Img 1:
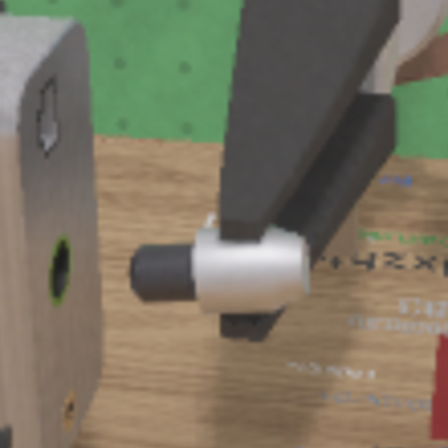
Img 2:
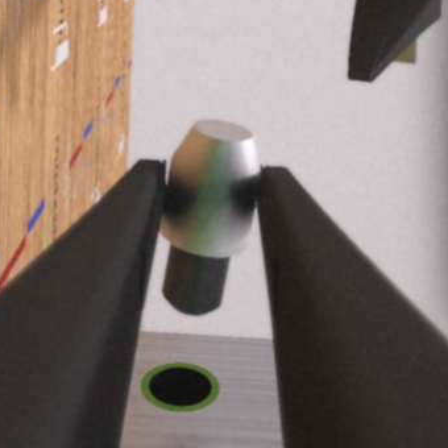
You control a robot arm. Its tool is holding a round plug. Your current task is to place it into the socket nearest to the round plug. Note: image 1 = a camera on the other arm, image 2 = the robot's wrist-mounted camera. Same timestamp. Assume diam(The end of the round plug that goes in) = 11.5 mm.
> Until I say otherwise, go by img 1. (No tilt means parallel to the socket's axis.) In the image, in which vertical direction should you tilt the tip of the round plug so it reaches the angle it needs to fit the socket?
Up
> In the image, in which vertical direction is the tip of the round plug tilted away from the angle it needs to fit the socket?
Down
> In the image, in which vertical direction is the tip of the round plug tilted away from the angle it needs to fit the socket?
Down
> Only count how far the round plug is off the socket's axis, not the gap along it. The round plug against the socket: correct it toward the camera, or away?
away
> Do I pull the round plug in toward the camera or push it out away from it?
Push it out away from the camera, 1.2 mm.
